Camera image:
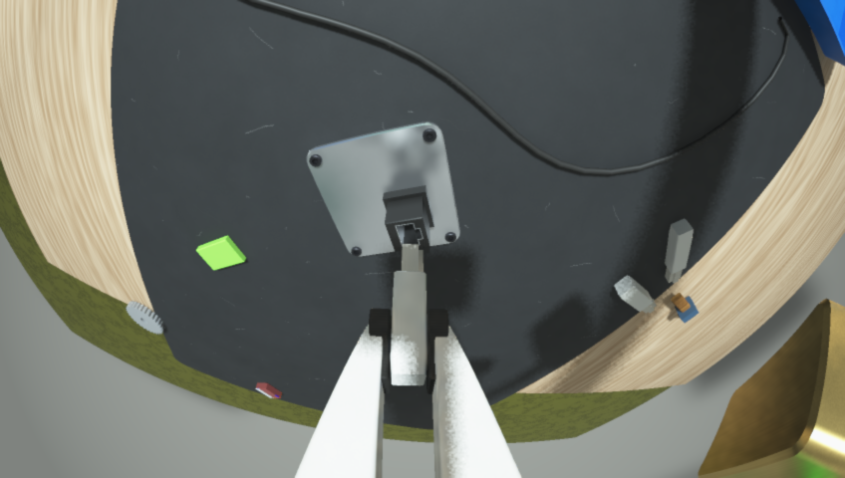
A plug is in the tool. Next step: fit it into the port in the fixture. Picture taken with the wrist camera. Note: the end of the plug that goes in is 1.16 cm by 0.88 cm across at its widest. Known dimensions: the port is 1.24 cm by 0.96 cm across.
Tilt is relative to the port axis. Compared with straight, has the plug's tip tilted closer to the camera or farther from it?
Closer to the camera.
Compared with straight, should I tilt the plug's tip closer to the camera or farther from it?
Farther from the camera.
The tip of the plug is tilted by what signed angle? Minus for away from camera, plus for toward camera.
+5°
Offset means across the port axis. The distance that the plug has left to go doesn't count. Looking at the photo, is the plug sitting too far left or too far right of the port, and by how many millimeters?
Too far right, 1.2 mm
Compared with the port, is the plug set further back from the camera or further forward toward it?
Further back
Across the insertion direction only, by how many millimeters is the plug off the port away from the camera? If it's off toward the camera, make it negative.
+4.1 mm
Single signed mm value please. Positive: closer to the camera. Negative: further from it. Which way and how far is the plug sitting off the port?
-4.1
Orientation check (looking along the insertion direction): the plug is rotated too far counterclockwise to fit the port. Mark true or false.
False
